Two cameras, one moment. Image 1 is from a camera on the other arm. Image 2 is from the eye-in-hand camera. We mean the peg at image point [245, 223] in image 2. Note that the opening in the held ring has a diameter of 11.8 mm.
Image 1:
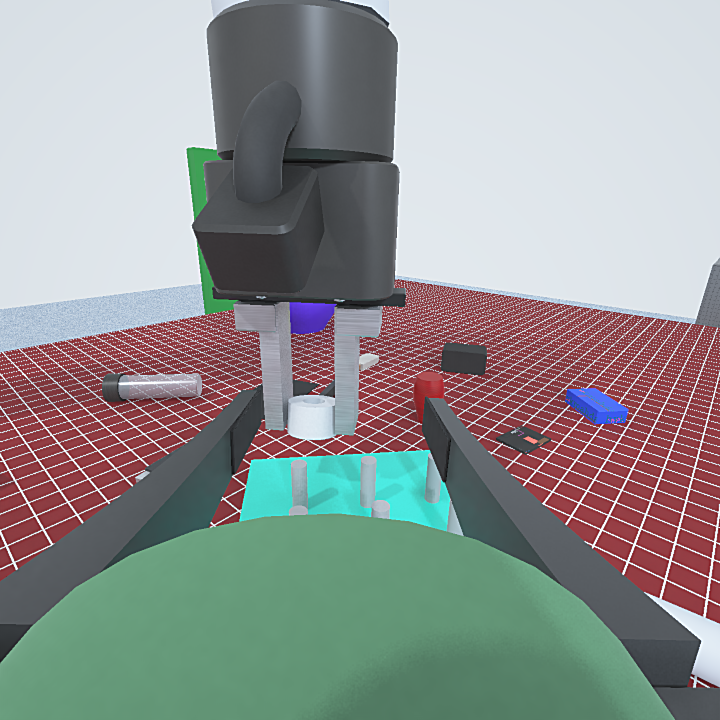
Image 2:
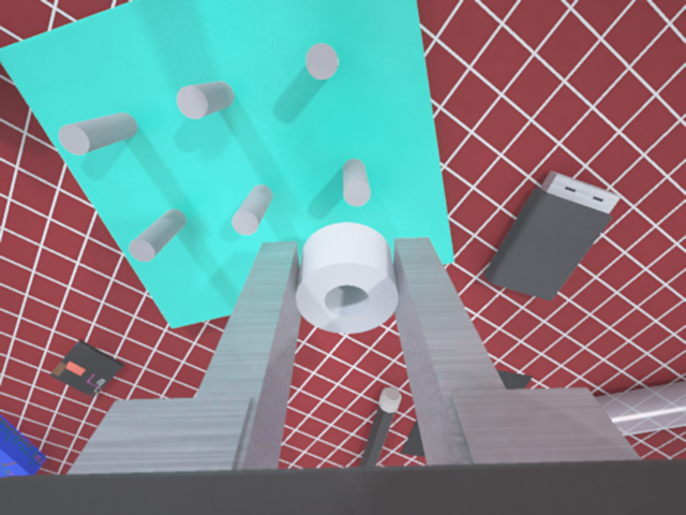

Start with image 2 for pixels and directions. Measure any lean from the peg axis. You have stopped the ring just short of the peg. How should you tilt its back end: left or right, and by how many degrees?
Left, 3°
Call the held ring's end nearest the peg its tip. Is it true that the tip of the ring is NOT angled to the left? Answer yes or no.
no
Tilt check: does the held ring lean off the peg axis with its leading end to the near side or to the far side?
Near side
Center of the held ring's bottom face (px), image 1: (312, 431)
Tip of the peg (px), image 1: (368, 460)
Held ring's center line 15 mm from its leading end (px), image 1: (313, 404)
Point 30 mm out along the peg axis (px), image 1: (370, 407)
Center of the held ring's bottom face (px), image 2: (346, 259)
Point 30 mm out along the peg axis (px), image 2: (215, 273)
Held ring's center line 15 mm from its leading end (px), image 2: (346, 296)
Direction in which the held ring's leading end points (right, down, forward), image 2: [0.00, -0.64, 0.77]
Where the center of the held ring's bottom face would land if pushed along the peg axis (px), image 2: (346, 245)
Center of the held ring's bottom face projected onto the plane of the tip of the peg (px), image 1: (313, 446)
